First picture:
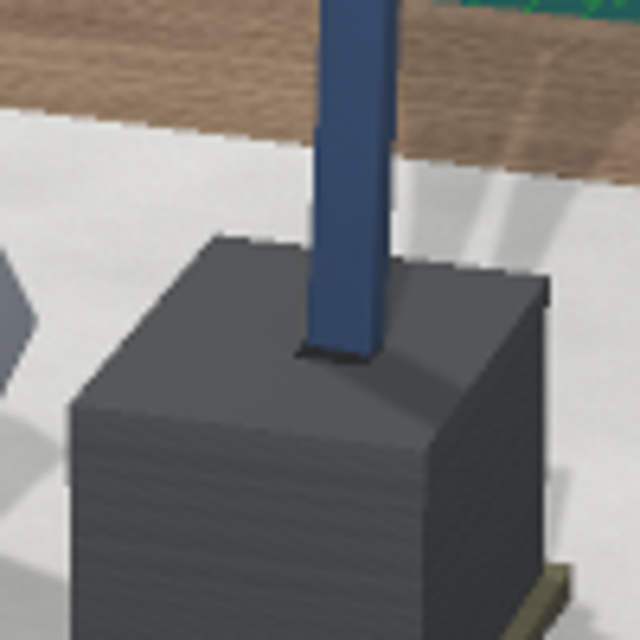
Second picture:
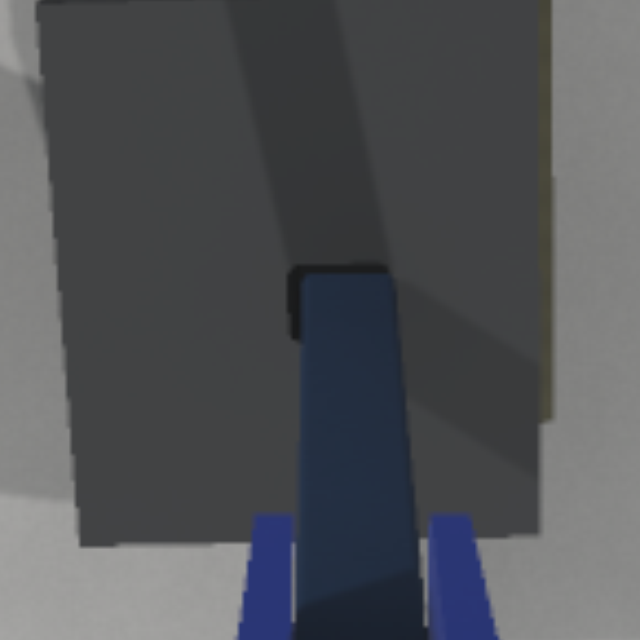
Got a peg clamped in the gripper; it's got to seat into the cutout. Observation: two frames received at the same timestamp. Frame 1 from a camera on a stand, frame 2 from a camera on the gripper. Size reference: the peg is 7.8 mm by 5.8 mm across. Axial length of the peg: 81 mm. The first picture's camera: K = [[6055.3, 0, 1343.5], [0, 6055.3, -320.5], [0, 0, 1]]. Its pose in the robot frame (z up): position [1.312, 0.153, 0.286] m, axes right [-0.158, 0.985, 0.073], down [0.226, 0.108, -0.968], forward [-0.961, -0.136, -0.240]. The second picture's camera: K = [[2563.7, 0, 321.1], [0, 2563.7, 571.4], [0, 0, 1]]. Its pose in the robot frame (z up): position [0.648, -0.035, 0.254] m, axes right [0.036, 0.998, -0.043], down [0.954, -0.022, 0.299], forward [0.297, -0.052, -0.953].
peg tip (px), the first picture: (346, 338)
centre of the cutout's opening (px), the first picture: (339, 349)
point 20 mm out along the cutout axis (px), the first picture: (340, 187)
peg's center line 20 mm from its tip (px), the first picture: (353, 177)
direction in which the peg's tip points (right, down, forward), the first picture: [-0.10, 0.94, 0.34]
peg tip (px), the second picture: (349, 307)
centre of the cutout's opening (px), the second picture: (339, 303)
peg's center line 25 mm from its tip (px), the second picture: (352, 406)
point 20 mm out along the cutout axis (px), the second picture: (331, 376)
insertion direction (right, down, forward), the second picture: [0.04, -0.38, 0.92]
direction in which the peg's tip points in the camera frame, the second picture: [0.00, -0.39, 0.92]
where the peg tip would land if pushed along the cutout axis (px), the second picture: (349, 302)
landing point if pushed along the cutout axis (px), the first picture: (346, 350)
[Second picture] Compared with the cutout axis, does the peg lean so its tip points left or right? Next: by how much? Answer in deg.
2° left
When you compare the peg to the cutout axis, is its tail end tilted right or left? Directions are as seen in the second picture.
right
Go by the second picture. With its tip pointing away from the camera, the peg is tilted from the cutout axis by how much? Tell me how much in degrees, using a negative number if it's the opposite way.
-1
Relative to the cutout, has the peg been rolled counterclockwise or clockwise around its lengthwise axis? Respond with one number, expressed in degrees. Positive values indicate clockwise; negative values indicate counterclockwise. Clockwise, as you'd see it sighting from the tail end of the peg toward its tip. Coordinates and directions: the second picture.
+2
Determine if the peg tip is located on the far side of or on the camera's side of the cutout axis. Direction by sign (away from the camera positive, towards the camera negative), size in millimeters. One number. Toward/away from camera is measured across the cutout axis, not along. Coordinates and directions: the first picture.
-0.2
